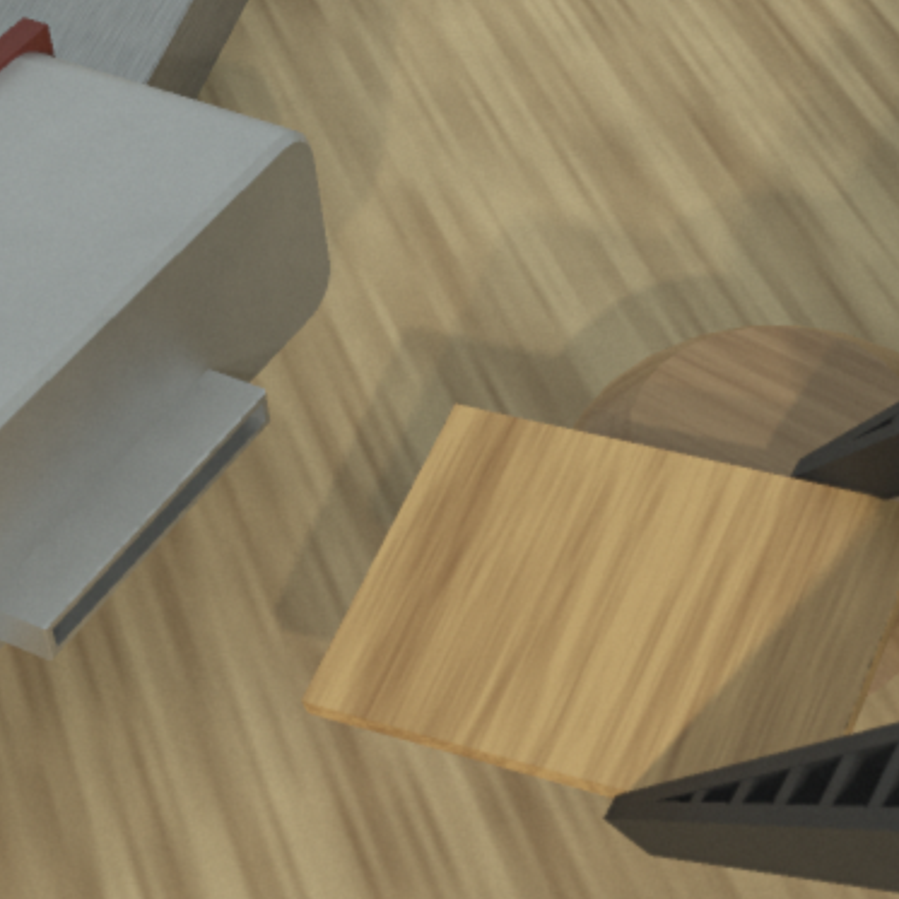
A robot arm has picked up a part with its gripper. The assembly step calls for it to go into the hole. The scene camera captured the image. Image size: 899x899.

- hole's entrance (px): (163, 520)
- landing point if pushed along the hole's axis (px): (181, 477)
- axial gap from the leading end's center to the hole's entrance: 40 mm
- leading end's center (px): (383, 553)
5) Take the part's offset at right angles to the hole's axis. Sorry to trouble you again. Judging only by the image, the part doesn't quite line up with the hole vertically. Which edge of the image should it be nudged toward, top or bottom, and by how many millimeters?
Bottom, 8 mm
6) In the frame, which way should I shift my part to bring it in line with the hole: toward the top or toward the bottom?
bottom
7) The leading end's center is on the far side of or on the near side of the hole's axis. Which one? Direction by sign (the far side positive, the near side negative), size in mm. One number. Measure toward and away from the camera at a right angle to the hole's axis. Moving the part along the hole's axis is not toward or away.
0
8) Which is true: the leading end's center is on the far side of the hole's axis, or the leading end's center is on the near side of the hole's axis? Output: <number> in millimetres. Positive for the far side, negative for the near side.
0
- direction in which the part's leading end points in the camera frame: [-0.90, -0.16, 0.41]
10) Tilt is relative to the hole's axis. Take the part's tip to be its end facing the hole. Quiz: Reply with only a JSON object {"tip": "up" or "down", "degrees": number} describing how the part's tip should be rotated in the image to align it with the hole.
{"tip": "up", "degrees": 6}
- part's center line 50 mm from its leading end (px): (669, 624)
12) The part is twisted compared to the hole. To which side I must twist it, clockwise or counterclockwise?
Clockwise
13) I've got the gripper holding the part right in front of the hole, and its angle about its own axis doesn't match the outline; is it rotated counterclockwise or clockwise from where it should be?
It's rotated 13° counterclockwise from where it should be.
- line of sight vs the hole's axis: 59°
